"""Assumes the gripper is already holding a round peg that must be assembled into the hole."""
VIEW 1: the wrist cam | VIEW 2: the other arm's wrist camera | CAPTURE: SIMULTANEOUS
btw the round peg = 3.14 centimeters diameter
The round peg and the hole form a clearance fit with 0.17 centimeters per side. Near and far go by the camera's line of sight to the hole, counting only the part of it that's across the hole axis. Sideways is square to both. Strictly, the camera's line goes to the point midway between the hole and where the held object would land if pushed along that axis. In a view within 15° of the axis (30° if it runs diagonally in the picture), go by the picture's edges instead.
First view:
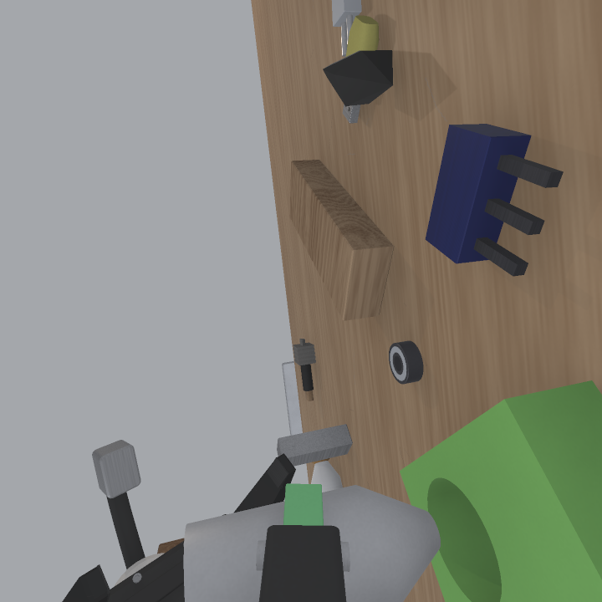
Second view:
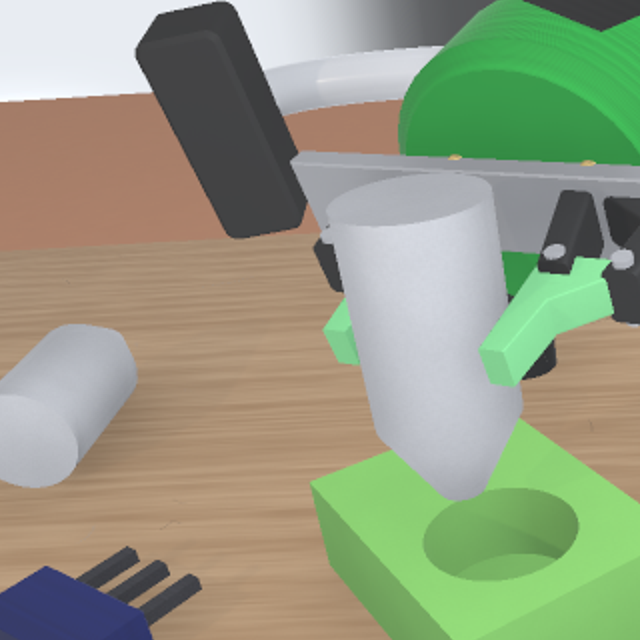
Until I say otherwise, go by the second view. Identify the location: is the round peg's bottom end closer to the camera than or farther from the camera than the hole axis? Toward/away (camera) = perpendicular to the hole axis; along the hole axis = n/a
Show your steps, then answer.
The second view: tip at (463, 487), hole at (501, 531)
The first view: tip at (430, 529), hole at (459, 539)
Let g be the gap along the axis, d the offset away from the second view's camera, and s the offset to the right in the second view
s ≈ -6.8 mm
In the second view it looks 10.8 mm out along the axis: 0.81 g + 0.58 d + 0.01 s = 10.8
In the first view it looks 6.6 mm out along the axis: 0.9 g - 0.39 d + 0.2 s = 6.6
Solving: g = 10.6 mm, d = 4.0 mm
Final answer: Farther
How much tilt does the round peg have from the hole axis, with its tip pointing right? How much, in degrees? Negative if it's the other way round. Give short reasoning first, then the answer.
Tip at (463, 487)
50 mm back along its center line: (424, 276)
If it were straight, that would be at (428, 277)
The difference has a component of 4.6 px left
At about 5.13 px/mm, that's 4.6 / 5.13 = 0.9 mm
Its rear end leans asin(0.9 / 50) = 1° that way, so its tip points right
Final answer: 1
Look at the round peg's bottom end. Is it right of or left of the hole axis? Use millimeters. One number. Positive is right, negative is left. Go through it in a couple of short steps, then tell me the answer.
Tip at (463, 487), hole at (501, 531)
Gap along the axis ≈ 10.5 mm
Pushed straight in, it lands at (469, 526)
Its miss has a component of 30.5 px left
Scale that way ≈ 4.51 px/mm
Offset = 30.5 / 4.51 = 6.8 mm
Final answer: -6.8
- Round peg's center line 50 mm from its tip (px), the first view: (256, 577)
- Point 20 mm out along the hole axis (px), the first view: (398, 557)
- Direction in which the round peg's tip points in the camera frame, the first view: [0.97, -0.11, 0.23]
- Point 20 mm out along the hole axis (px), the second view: (490, 455)
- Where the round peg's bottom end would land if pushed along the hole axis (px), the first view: (462, 520)
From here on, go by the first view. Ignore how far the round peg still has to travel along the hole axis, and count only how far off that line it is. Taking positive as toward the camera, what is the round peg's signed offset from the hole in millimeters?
+6.6 mm
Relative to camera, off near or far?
Near
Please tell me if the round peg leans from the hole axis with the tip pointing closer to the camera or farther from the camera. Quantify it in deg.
Farther, 1 degree
